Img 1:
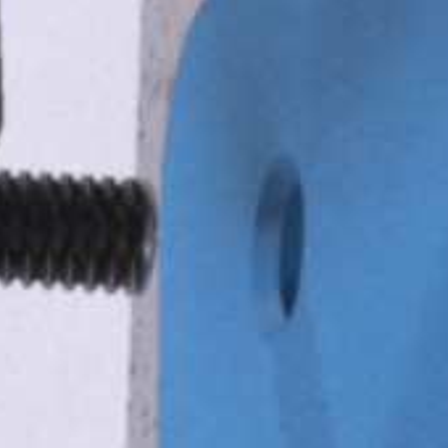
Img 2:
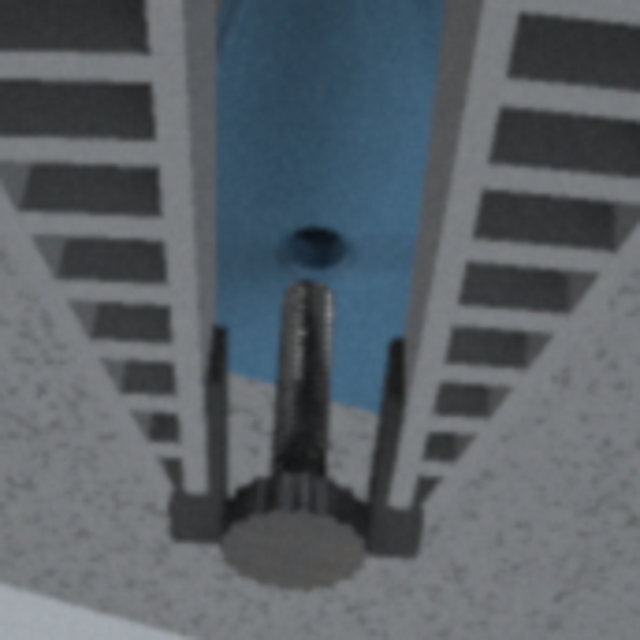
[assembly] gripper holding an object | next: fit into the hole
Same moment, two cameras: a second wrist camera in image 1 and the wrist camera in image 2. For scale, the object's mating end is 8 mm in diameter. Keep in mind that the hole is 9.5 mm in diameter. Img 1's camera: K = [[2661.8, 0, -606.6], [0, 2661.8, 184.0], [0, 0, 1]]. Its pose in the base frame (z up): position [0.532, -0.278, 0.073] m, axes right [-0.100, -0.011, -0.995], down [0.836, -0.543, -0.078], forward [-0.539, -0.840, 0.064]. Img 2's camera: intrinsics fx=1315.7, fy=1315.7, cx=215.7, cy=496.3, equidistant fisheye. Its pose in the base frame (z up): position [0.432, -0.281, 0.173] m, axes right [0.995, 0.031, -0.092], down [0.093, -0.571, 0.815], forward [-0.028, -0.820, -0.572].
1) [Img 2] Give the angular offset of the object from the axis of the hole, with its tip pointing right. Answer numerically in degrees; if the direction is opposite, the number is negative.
0
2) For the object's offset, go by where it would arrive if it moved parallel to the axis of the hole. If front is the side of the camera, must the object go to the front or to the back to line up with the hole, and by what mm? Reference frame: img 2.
To the front, 0.9 mm.
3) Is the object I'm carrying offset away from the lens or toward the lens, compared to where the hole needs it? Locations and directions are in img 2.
It's offset away from the lens.
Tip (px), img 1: [144, 237]
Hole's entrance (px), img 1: [276, 248]
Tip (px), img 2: [308, 296]
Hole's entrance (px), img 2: [315, 254]
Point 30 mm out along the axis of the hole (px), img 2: [306, 405]
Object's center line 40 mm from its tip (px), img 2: [295, 517]
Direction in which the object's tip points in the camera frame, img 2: [0.09, -0.82, 0.57]
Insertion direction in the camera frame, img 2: [0.09, -0.82, 0.57]
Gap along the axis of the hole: 8.1 mm
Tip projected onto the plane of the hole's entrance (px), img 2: [311, 258]
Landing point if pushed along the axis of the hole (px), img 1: [271, 247]
